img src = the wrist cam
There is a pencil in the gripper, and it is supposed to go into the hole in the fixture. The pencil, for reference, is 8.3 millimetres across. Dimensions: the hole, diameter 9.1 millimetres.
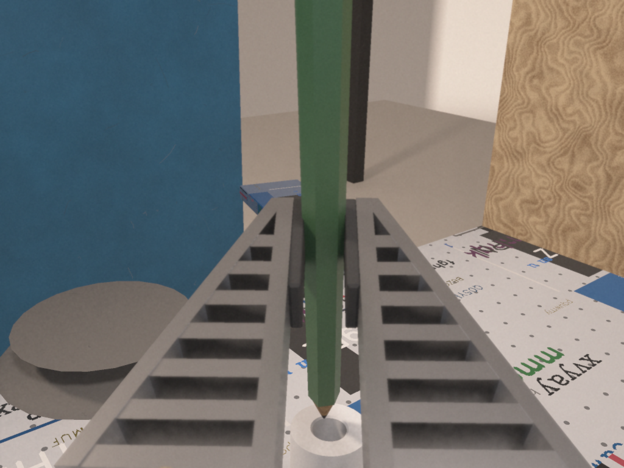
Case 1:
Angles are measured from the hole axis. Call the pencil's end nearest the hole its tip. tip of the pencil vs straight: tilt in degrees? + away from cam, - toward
+21°

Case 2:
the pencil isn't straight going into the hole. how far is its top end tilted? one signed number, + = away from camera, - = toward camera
-21°

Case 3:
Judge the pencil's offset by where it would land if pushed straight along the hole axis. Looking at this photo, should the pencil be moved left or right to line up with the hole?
It should be moved right.

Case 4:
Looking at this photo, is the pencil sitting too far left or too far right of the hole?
It's sitting too far left.

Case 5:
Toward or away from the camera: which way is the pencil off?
Away from the camera

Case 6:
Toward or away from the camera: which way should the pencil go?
Toward the camera

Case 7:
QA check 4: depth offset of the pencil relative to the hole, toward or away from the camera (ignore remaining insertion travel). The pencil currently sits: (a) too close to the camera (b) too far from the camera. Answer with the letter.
b
